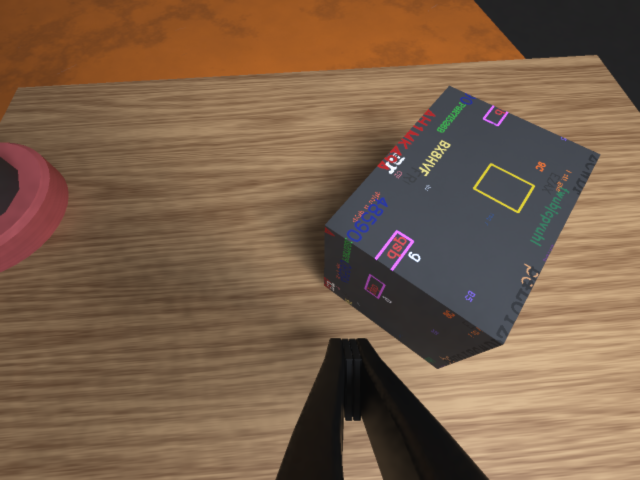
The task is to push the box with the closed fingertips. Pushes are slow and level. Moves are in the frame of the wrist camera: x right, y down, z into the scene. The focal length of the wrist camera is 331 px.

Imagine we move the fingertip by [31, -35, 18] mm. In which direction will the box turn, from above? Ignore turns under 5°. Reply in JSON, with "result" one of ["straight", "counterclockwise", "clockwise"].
{"result": "straight"}

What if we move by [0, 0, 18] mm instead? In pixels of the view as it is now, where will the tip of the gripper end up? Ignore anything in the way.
[344, 348]

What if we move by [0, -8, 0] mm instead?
[348, 343]
